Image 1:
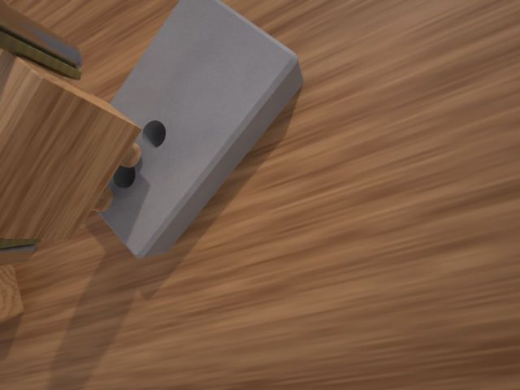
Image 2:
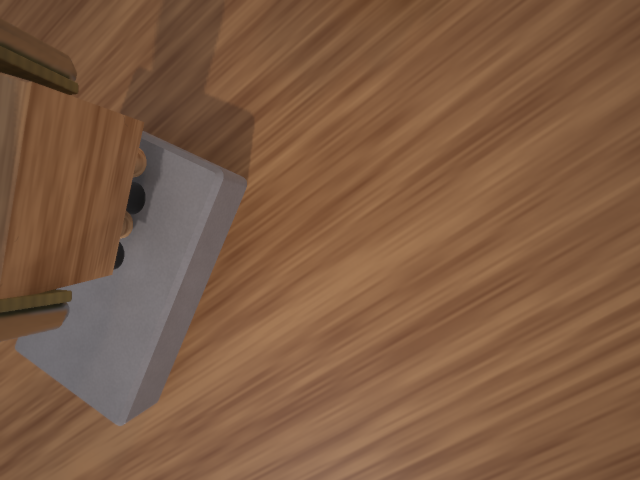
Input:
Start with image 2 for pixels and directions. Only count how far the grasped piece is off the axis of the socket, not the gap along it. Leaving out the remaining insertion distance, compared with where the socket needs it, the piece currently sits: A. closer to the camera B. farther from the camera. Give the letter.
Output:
A
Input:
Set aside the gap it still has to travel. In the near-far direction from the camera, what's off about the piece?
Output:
It's too near the camera.
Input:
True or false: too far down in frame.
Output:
False
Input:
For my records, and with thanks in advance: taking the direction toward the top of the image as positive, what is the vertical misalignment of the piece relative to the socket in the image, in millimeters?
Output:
+9.9 mm
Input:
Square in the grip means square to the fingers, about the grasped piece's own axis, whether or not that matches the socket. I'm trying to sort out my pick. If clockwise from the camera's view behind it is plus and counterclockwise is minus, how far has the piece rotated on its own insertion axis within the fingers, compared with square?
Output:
16°
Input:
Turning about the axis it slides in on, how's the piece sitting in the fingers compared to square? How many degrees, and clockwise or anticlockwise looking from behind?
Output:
16 degrees clockwise
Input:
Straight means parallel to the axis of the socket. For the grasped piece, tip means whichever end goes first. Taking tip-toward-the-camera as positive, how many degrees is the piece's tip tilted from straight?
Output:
-5 degrees
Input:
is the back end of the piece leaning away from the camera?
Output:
no
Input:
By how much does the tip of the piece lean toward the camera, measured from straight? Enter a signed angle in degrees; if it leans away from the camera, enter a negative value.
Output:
-5°
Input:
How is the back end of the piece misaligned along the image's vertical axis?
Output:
Tilted down
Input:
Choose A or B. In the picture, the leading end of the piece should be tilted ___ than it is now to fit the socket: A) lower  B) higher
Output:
A
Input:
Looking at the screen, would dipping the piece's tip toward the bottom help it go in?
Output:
Yes
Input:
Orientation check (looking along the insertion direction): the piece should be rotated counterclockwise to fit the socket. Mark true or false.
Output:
False
